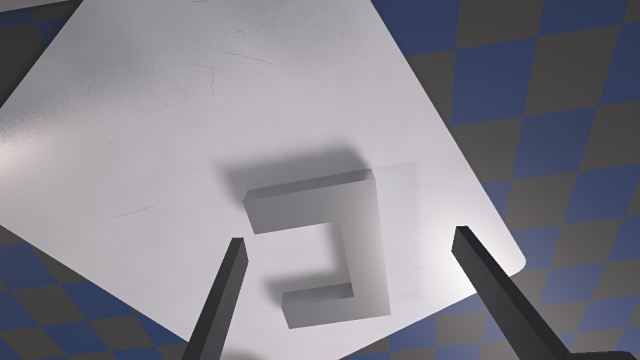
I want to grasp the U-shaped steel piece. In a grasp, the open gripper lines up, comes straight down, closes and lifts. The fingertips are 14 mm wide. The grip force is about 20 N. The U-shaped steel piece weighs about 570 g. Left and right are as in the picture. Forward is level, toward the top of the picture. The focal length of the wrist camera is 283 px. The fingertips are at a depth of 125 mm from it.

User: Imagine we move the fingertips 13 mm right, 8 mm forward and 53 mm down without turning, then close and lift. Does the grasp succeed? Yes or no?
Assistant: No

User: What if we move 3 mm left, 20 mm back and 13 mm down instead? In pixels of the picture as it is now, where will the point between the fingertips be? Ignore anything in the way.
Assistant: (339, 257)

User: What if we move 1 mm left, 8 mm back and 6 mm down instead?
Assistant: (345, 247)

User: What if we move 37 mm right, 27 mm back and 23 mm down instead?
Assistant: (408, 253)
